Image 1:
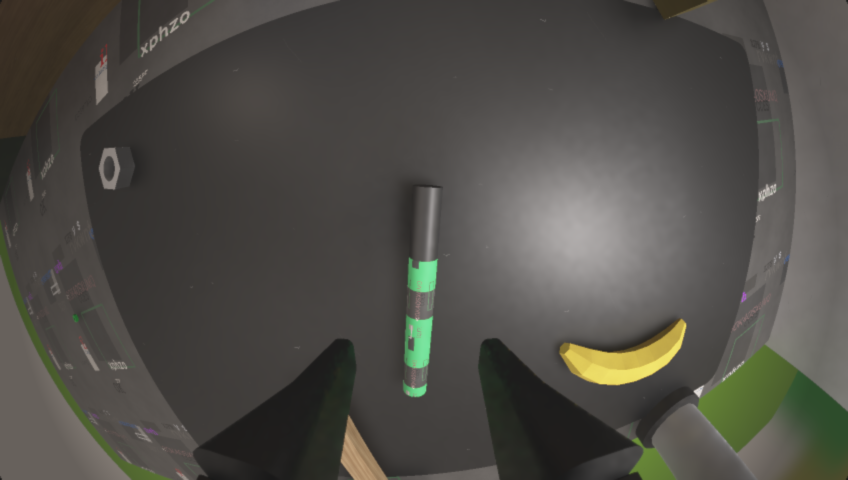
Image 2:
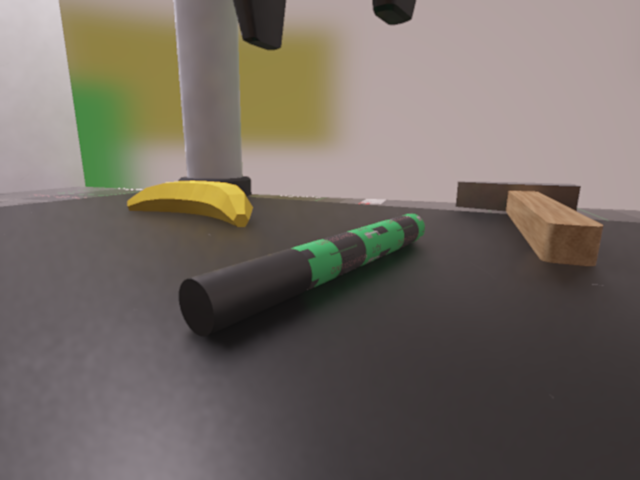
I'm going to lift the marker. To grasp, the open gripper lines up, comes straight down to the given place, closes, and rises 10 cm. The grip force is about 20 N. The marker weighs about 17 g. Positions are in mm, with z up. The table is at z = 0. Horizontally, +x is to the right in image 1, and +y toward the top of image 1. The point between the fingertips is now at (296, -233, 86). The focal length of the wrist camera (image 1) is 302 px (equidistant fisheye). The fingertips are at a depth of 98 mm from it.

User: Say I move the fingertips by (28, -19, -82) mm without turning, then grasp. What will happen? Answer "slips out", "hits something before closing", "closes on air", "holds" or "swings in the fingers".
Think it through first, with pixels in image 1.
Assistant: Open fingertips: (427, 299) and (496, 297)
Their height above the table: 4 mm
Way in: a finger hits the marker at (421, 298).
Answer: hits something before closing

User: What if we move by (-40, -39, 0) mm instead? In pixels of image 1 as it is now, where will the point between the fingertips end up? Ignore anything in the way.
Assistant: (325, 423)

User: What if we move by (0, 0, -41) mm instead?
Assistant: (416, 303)

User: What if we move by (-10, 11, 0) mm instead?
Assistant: (386, 331)

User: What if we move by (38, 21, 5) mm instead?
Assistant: (538, 305)

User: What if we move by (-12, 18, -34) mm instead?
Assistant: (388, 273)

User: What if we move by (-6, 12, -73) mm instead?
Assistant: (406, 256)

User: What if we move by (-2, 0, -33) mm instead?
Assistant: (412, 311)

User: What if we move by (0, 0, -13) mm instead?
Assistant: (417, 336)
